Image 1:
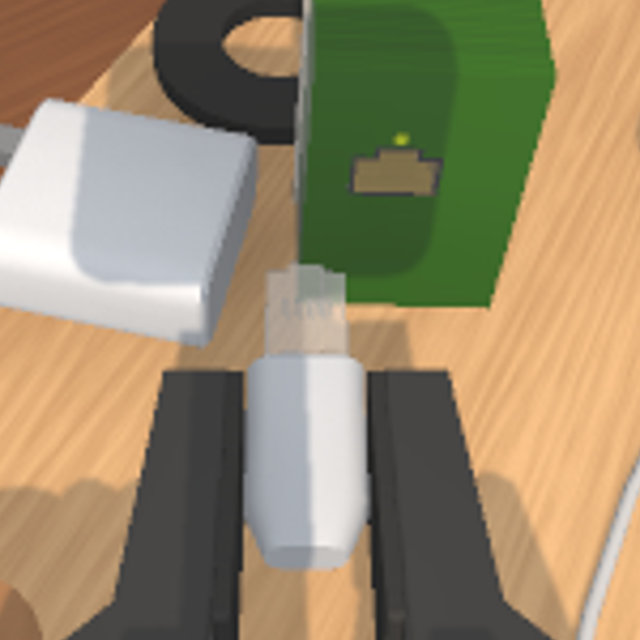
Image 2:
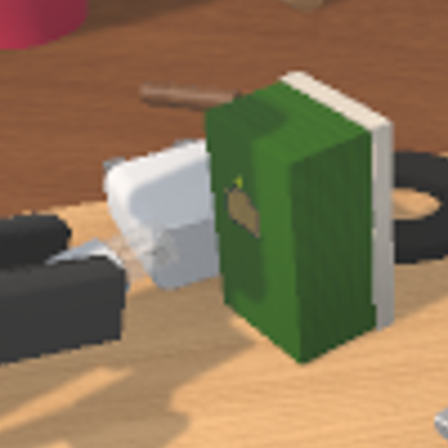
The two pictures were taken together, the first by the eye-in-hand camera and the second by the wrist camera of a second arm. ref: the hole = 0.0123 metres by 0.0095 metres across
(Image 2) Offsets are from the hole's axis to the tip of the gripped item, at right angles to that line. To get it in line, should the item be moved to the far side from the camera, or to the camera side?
To the camera side, 15.4 mm.
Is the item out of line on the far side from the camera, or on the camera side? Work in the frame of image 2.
On the far side from the camera, 15.4 mm.
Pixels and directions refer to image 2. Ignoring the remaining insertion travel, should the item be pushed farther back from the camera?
No.
